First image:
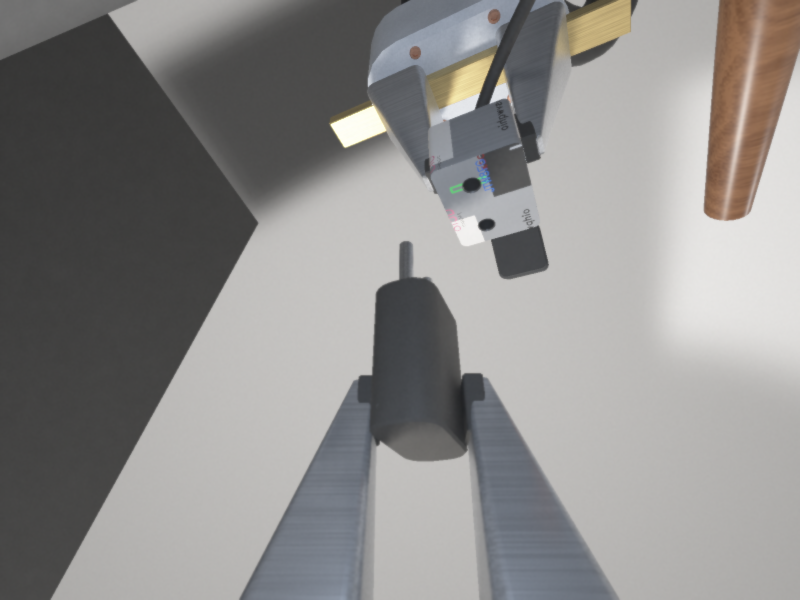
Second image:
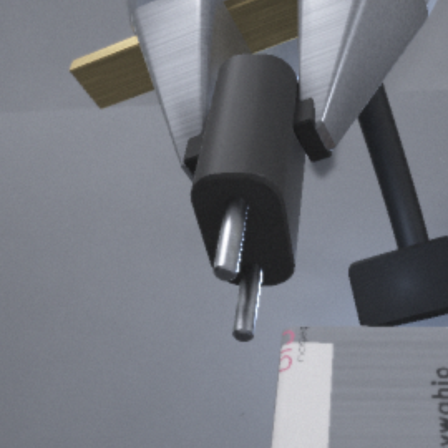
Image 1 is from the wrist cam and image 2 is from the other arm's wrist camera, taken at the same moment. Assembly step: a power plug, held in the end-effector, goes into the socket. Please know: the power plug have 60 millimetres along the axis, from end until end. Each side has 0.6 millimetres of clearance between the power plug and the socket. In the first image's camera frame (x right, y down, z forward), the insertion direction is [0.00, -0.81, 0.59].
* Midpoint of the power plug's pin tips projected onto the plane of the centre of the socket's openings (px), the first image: (415, 225)
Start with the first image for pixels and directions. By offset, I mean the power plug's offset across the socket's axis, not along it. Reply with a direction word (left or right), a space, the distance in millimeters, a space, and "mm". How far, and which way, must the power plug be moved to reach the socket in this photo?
right 22.4 mm
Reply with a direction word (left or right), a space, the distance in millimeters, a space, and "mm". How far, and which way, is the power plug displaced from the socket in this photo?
left 22.4 mm
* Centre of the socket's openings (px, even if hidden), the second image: (352, 385)
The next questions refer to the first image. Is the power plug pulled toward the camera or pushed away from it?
pushed
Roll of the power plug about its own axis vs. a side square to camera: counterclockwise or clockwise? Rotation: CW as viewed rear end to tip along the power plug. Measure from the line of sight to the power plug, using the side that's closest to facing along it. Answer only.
Counterclockwise
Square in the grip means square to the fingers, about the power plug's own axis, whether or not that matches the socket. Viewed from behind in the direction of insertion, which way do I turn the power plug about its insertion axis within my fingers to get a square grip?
Clockwise
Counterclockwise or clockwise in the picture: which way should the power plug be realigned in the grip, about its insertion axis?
clockwise
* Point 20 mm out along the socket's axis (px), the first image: (486, 250)
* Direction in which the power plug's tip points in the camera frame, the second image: [-0.01, 0.82, -0.58]
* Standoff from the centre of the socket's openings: 17.4 mm
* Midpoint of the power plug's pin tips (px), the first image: (416, 263)
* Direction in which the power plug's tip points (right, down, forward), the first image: [0.00, -0.81, 0.59]
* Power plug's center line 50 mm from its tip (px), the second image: (260, 140)
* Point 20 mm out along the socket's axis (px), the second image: (355, 298)
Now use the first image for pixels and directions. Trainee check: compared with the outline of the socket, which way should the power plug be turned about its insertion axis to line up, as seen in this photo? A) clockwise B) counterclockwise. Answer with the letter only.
B
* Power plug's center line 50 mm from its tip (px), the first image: (420, 407)
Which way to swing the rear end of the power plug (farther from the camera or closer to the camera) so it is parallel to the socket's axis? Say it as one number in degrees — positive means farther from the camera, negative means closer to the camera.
0
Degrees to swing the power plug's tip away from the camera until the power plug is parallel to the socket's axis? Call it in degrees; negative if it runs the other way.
0
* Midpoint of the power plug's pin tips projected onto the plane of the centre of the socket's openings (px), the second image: (222, 384)
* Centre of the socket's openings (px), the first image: (479, 206)
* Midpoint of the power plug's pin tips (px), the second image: (234, 307)
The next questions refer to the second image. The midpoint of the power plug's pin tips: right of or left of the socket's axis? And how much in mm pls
Left, 22.9 mm
